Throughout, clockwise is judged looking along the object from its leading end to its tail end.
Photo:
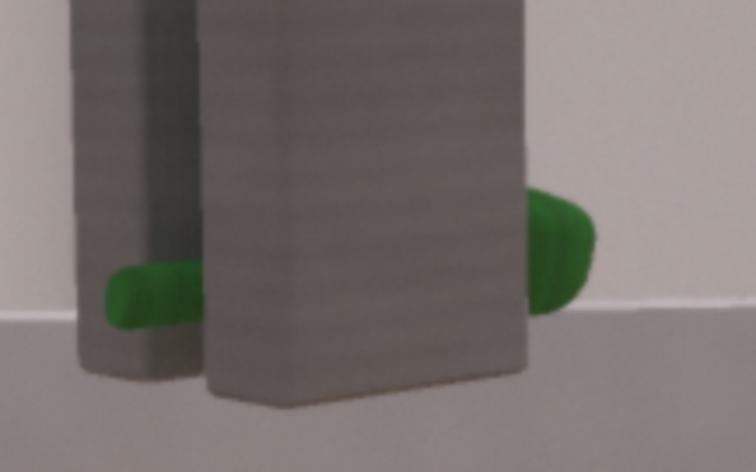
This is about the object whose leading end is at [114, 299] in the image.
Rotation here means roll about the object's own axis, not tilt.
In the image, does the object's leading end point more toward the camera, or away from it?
toward

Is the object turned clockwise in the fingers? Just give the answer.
yes
